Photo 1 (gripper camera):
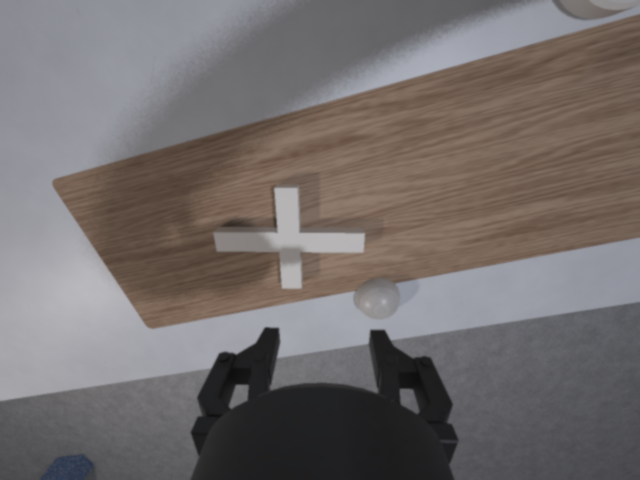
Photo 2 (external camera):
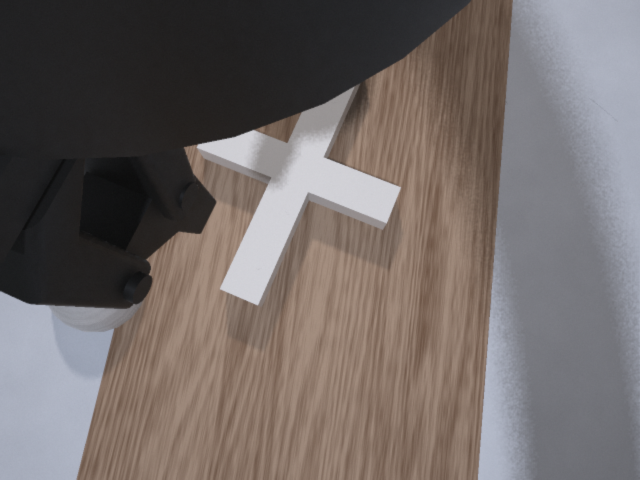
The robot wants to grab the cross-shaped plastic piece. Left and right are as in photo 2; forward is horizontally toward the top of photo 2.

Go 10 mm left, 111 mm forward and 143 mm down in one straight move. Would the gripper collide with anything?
No.
